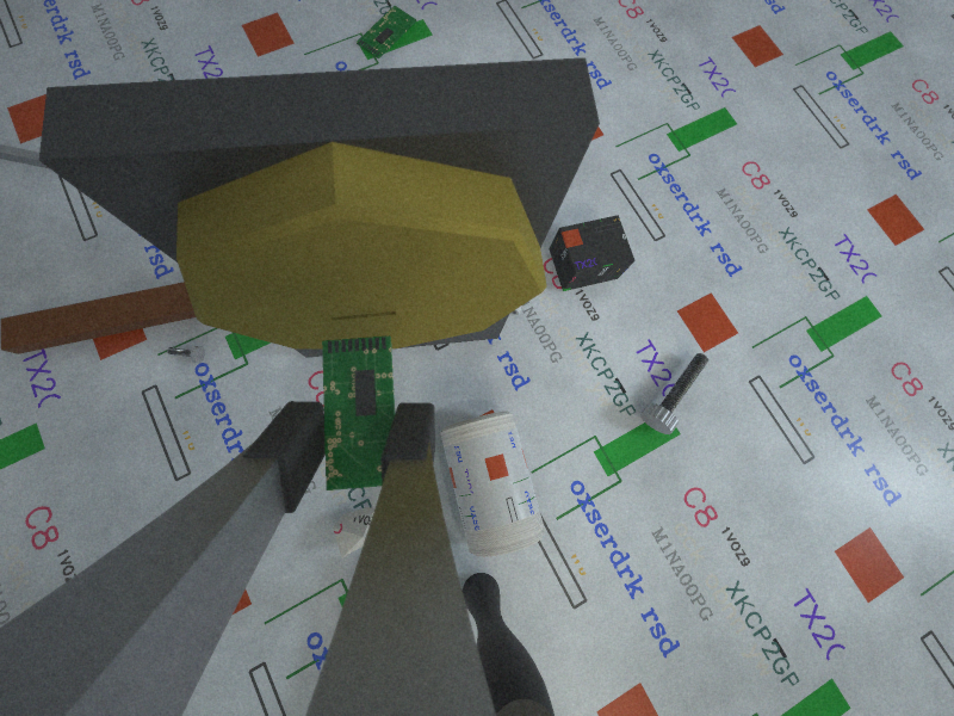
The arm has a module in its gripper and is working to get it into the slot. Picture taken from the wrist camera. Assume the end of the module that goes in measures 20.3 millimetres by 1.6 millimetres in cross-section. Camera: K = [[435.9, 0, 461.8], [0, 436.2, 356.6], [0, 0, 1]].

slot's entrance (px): [363, 316]
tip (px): [356, 338]
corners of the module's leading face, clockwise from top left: [322, 340], [390, 335], [391, 336], [323, 341]
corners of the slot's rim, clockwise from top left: [329, 317], [394, 311], [395, 314], [332, 320]
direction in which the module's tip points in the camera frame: [-0.08, -0.98, 0.16]
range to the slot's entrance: 15.4 cm
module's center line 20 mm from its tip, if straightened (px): [361, 404]
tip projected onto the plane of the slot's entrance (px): [354, 298]
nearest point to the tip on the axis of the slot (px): [365, 351]
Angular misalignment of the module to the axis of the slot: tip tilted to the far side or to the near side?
near side
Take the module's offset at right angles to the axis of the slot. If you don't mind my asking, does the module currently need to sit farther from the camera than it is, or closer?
farther
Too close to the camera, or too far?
Too close.
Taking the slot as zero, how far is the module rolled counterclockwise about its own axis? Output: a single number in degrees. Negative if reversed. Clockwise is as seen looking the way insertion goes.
3
